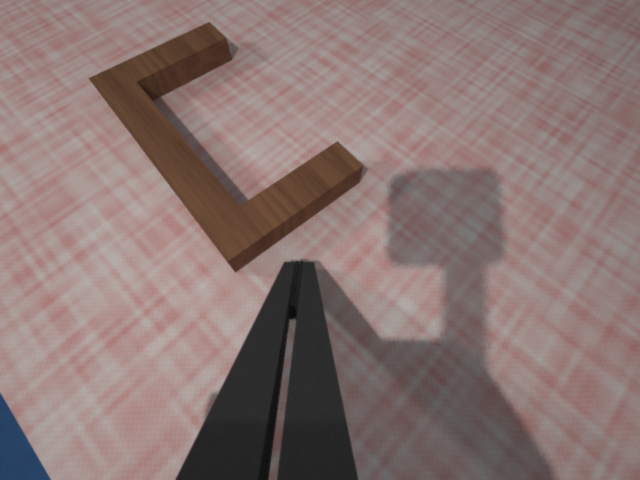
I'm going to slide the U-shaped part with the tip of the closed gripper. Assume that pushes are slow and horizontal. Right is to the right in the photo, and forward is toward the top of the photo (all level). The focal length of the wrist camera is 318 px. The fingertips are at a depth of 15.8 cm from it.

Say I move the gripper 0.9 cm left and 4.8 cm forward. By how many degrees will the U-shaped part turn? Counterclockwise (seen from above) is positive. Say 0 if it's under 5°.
9
